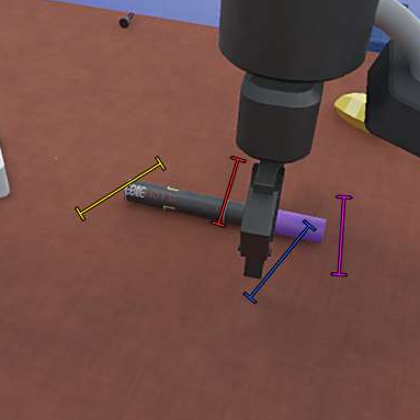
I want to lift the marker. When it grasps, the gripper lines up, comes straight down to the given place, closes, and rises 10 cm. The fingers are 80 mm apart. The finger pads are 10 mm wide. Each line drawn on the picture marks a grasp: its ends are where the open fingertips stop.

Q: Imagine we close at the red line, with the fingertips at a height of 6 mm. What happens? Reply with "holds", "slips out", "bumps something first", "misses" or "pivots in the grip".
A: holds
